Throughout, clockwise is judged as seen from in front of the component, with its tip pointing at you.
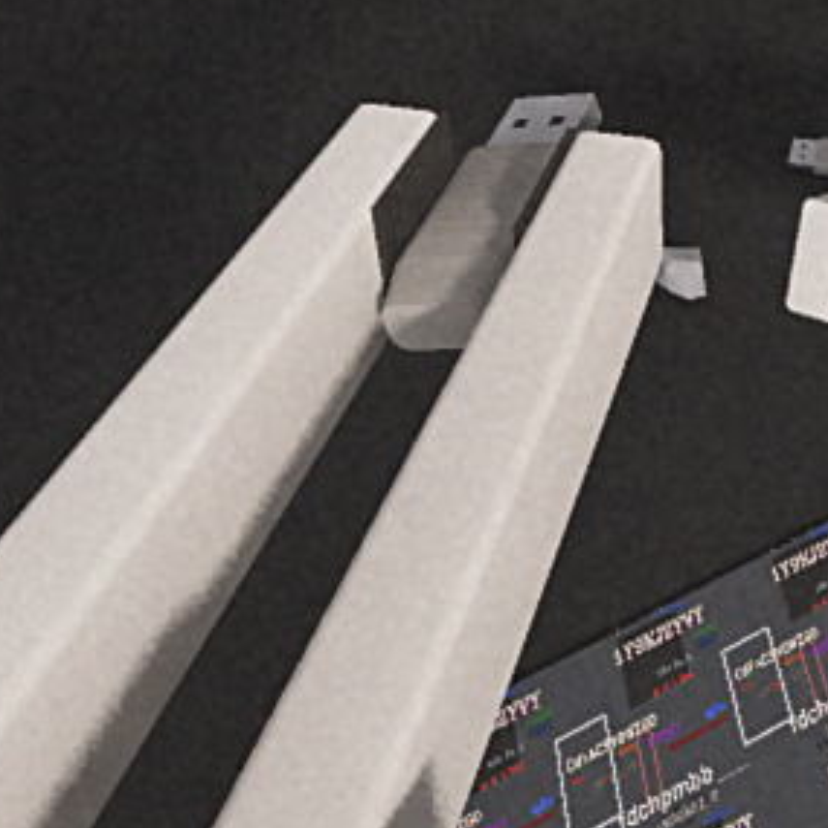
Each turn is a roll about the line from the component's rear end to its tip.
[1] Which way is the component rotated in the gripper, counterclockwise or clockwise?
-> Clockwise
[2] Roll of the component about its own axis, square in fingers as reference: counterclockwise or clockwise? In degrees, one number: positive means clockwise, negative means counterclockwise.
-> 13
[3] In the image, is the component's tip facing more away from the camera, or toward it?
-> Away
